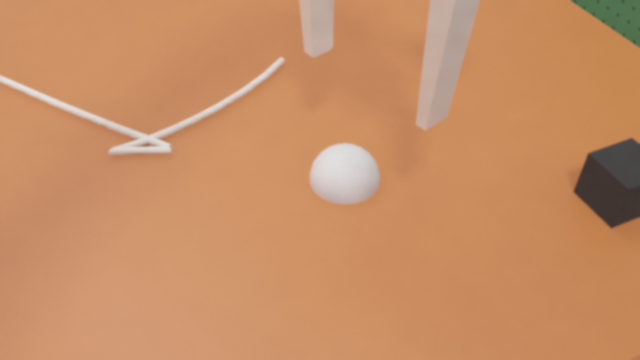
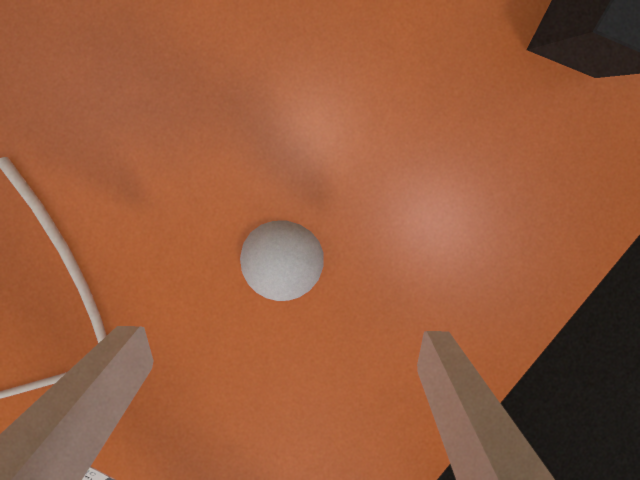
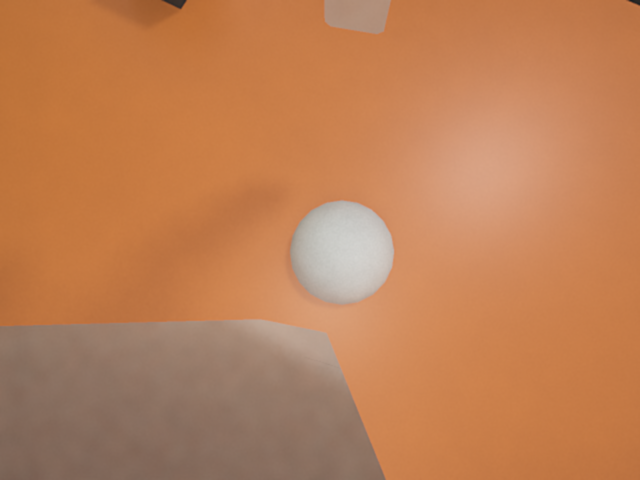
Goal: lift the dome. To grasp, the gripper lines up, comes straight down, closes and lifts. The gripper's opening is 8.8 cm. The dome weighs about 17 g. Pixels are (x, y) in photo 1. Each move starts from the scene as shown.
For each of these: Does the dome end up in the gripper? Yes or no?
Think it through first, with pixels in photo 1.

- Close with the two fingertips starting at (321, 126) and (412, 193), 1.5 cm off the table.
Way in: clear.
The fingers overlap it by 0.9 cm from their tips.
They meet a corner or a slope.
That's too steep for friction to hold.
Answer: No

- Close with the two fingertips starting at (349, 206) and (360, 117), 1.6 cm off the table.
Way in: clear.
The fingers overlap it by 0.8 cm from their tips.
They meet a corner or a slope.
That's too steep for friction to hold.
Answer: No
